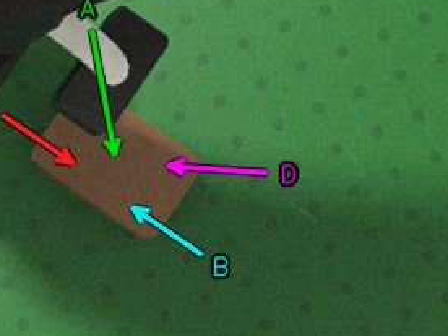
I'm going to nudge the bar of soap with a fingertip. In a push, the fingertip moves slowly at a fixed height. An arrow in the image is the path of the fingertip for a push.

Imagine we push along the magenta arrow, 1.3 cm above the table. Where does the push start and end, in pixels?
From (265, 172) to (169, 165)

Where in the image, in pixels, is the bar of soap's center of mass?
(115, 161)

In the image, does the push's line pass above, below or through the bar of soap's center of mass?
Through it

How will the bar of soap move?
It slides along with almost no turn.
